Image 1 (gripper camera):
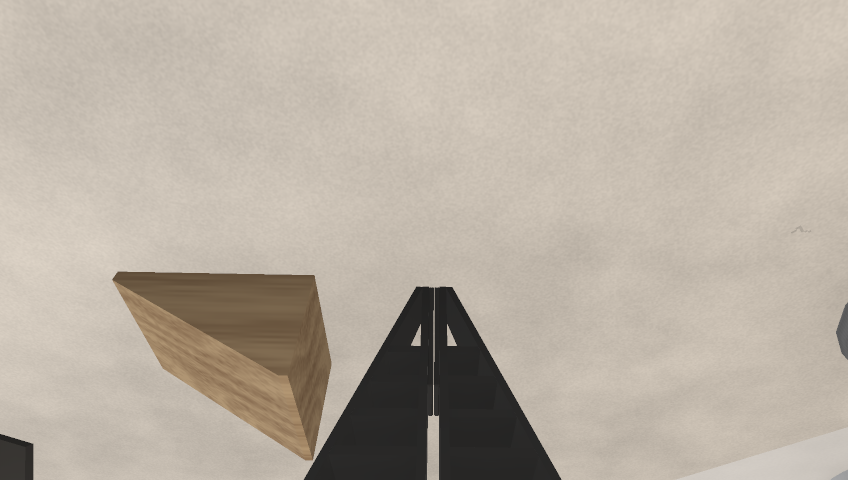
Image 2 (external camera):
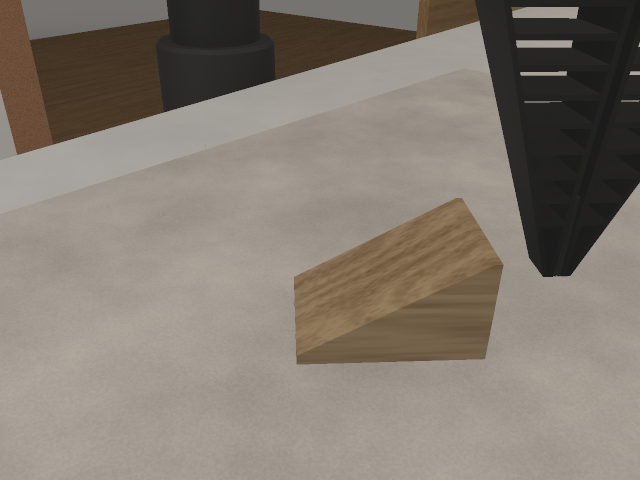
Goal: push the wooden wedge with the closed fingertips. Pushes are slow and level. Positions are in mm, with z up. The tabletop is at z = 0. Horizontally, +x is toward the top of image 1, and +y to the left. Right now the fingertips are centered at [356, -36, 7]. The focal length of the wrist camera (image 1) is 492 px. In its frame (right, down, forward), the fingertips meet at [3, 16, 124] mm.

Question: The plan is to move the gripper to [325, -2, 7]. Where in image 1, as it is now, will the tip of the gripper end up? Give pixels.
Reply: [315, 374]

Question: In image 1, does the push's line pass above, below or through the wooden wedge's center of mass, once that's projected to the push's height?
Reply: Below it

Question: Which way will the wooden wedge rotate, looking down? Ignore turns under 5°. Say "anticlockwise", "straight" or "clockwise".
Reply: clockwise

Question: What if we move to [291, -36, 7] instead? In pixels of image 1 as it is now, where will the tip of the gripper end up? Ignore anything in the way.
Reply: [431, 433]

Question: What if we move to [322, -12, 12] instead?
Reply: [347, 395]

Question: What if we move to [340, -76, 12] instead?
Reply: [584, 361]
